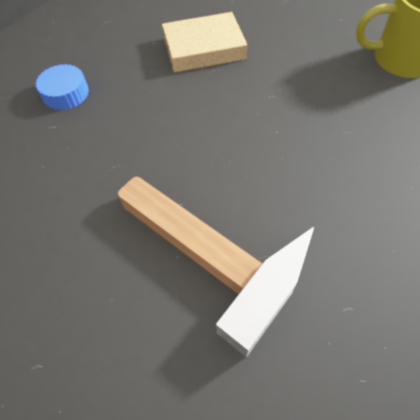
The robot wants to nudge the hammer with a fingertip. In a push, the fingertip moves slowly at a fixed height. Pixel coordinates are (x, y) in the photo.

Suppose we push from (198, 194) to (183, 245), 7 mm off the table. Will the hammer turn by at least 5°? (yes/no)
yes

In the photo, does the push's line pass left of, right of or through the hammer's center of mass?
Left of it

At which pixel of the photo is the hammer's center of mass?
(259, 289)

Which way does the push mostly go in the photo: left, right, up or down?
down
